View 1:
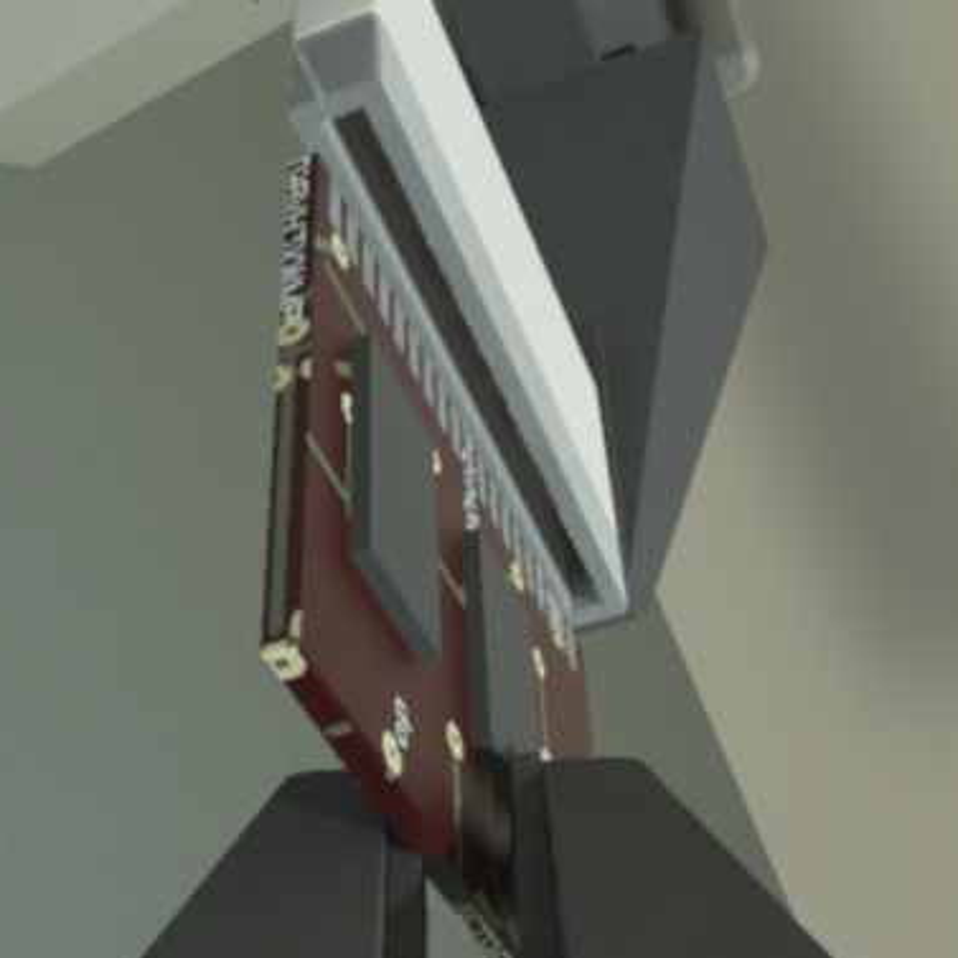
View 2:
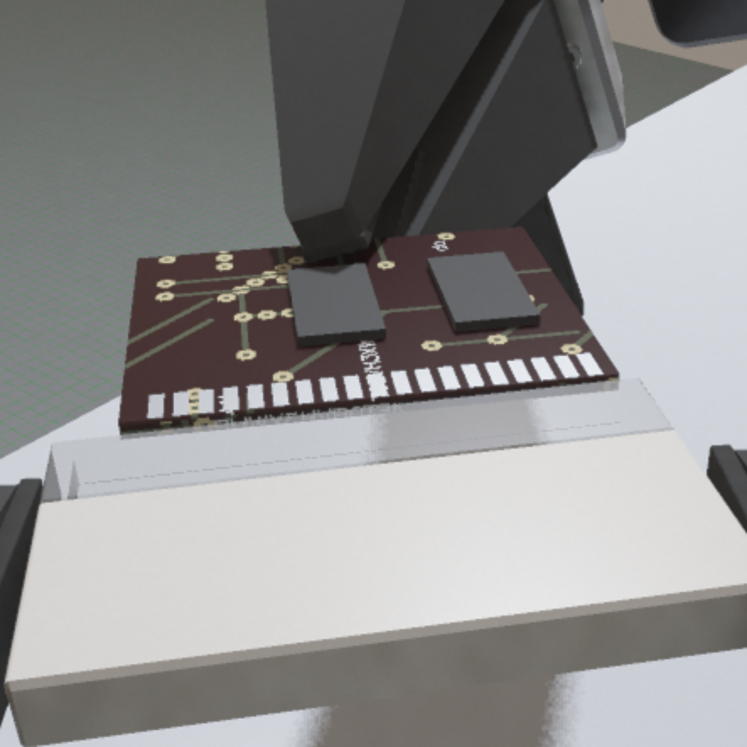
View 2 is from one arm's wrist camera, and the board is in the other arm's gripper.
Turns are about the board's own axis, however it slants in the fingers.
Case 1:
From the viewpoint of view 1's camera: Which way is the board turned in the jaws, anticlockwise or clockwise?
anticlockwise

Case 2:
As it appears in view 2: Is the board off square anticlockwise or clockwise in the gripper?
clockwise

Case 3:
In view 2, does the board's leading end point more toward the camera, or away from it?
toward

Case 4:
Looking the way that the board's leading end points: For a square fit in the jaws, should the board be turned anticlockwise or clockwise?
clockwise
